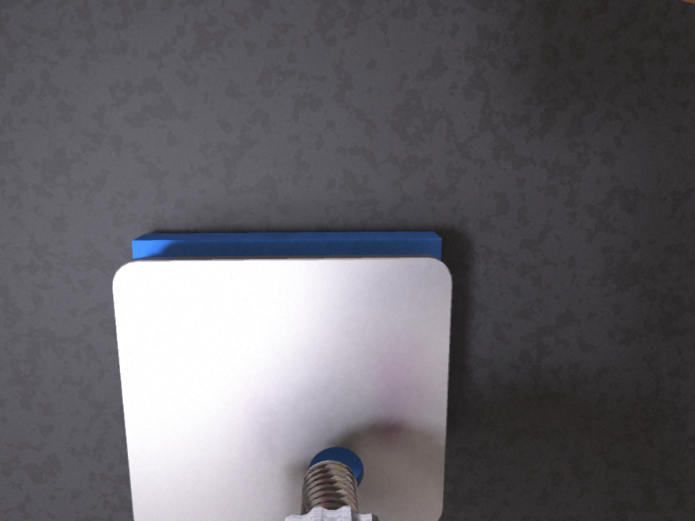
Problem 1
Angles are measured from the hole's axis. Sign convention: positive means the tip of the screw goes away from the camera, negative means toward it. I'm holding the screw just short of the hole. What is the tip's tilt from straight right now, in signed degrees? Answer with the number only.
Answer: -4
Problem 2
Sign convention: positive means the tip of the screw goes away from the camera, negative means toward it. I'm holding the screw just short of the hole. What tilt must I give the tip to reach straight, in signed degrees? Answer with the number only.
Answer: 4
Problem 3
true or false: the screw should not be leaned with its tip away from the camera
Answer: false
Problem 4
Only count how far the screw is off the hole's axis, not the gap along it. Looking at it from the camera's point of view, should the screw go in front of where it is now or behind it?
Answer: front
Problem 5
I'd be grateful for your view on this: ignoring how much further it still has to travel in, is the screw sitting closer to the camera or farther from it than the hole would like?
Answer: farther
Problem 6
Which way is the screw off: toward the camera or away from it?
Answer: Away from the camera, 1 mm.
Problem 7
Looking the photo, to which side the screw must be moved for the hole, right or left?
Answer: Right
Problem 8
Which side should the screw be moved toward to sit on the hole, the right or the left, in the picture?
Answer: right
